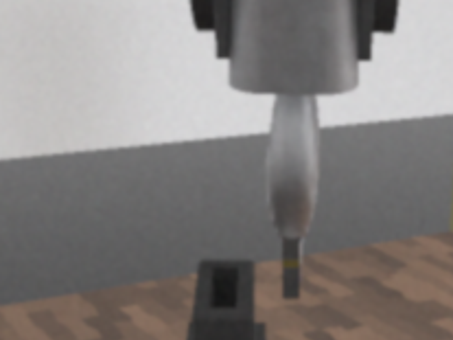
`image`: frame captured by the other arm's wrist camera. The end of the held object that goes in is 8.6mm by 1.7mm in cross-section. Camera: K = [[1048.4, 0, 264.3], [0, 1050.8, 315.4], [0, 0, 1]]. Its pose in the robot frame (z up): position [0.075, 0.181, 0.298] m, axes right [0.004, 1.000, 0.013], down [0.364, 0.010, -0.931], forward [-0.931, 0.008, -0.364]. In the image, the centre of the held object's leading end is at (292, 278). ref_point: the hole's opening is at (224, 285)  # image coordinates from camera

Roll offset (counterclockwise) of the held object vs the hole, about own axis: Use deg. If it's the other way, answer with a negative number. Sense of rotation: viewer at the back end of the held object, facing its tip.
-3
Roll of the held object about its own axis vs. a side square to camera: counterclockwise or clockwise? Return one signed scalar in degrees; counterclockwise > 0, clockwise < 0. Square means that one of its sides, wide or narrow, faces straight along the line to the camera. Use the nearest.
-2
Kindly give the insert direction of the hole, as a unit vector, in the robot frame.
[-0.13, 0.01, -0.99]
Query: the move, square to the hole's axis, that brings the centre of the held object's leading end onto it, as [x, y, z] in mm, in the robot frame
[-0.2, -7.0, -0.1]
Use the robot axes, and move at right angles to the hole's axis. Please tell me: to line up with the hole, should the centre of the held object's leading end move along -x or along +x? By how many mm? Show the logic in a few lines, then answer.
Move right ≈ -7.0 mm, along [0.00, 1.00, 0.01]
Move to the far side ≈ 0.3 mm, along [-0.99, 0.00, 0.13]
x: -7.0 × 0.0 + 0.3 × -0.99 = -0.3 mm
Answer: -x, 0.3 mm
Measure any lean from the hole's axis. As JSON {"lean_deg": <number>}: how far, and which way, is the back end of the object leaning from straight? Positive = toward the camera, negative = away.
{"lean_deg": 3}
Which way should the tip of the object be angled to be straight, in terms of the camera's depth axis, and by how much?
Toward the camera, 3°
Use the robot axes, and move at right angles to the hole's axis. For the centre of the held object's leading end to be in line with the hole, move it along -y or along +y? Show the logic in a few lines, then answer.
Move right ≈ -7.0 mm, along [0.00, 1.00, 0.01]
Move to the far side ≈ 0.3 mm, along [-0.99, 0.00, 0.13]
y: -7.0 × 1.0 + 0.3 × 0.0 = -7.0 mm
Answer: -y
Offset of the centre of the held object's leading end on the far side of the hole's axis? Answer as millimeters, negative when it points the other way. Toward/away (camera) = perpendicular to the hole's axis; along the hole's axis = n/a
-0.3
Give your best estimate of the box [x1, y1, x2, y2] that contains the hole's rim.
[209, 264, 238, 307]
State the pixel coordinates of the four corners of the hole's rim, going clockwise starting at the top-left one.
(213, 264), (238, 264), (236, 307), (209, 307)
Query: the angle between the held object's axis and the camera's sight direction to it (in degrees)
61 degrees
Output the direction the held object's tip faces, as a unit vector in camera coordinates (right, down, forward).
[0.00, 0.86, 0.52]
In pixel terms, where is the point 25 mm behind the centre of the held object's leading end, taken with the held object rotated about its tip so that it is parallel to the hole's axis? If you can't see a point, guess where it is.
(295, 33)
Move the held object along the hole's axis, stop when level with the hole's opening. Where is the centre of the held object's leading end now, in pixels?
(292, 286)
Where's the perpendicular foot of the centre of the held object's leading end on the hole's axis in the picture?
(224, 278)
